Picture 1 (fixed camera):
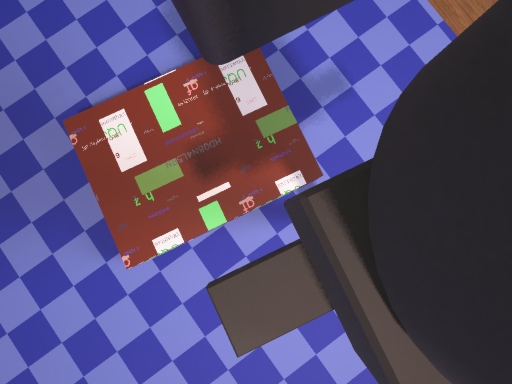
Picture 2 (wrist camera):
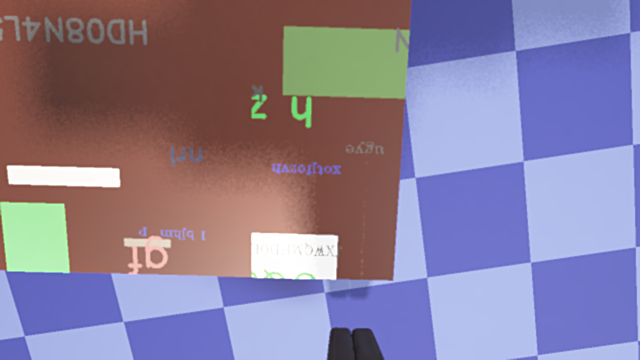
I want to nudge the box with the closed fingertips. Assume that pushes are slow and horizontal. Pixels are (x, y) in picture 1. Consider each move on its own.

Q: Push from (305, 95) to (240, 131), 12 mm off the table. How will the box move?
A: It slides along with almost no turn.

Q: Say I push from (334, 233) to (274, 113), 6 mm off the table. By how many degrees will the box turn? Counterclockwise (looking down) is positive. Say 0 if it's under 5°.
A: 32

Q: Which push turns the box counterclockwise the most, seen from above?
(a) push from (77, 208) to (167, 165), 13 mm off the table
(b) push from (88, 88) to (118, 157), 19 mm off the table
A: (b)

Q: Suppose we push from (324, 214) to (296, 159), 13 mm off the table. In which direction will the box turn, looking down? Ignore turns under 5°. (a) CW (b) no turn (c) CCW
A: c

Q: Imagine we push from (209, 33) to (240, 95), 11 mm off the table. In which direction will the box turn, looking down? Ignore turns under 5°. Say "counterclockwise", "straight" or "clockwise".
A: clockwise

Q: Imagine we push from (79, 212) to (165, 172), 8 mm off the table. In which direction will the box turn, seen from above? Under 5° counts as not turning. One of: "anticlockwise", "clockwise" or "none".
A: none

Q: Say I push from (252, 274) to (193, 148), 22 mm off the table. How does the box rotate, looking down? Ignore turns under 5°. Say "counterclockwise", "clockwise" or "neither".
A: neither

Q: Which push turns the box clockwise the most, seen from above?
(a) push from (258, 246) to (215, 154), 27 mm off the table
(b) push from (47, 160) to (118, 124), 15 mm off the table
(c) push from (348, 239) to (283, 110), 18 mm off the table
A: (b)
